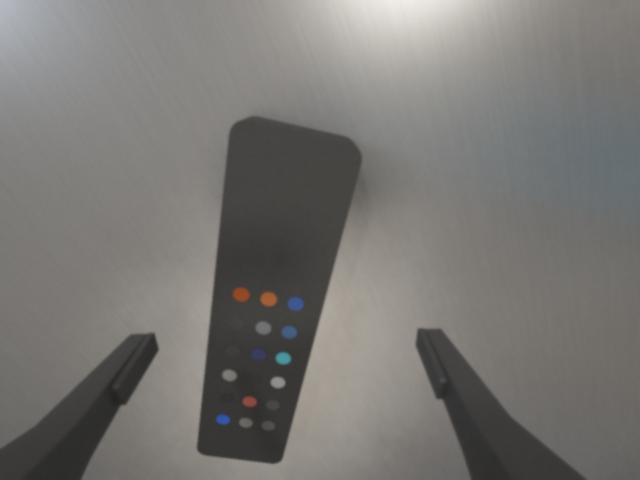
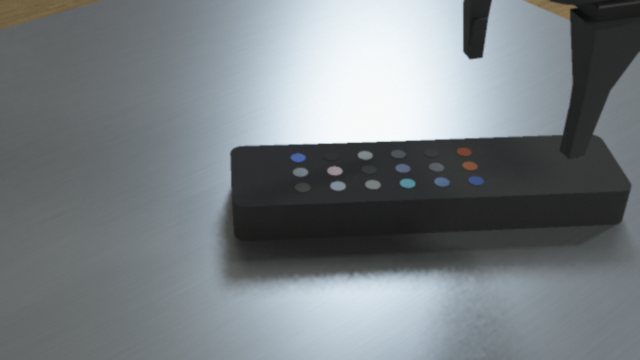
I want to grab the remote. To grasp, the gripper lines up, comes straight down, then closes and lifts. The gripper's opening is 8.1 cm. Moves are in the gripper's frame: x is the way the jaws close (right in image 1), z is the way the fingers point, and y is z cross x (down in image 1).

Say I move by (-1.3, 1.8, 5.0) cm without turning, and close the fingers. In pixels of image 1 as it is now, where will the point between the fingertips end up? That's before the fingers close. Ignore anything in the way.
(269, 296)

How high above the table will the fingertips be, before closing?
0.9 cm

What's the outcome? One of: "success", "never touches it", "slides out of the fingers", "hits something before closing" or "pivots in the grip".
success

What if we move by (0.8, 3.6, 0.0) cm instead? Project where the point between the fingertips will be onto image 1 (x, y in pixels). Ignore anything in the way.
(313, 417)

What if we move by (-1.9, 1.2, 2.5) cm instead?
(246, 319)
